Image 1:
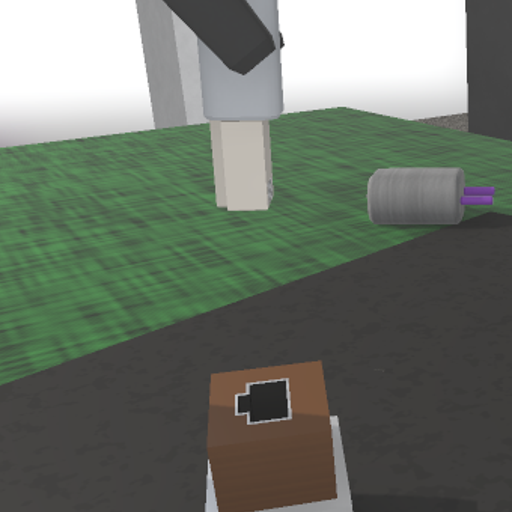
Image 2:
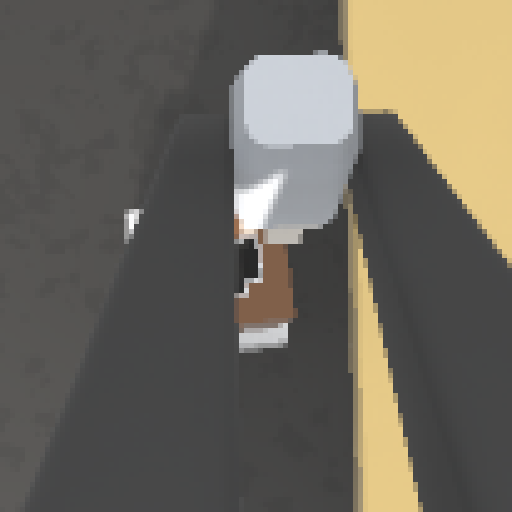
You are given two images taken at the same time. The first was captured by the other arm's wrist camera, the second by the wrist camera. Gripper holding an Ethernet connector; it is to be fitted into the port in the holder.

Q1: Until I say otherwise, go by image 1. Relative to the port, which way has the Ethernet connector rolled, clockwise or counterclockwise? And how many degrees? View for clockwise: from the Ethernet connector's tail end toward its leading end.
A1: 6 degrees clockwise
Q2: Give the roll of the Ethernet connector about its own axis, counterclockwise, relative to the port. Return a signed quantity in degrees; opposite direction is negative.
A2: -6
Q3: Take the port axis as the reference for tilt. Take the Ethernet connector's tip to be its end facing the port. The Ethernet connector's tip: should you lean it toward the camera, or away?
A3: away
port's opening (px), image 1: [268, 400]
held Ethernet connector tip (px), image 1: [251, 203]
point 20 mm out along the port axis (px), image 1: [257, 315]
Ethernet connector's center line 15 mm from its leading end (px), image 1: [245, 116]
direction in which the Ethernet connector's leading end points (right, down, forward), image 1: [0.00, 0.95, 0.30]
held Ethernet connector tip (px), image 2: [280, 207]
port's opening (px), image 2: [225, 261]
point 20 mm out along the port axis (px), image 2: [247, 243]
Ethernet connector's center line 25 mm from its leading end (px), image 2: [287, 164]
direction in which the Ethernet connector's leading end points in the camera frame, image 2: [-0.02, 0.29, 0.96]
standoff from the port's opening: 42.9 mm
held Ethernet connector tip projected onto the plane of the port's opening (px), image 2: [226, 254]
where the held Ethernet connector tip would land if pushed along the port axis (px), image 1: [275, 401]
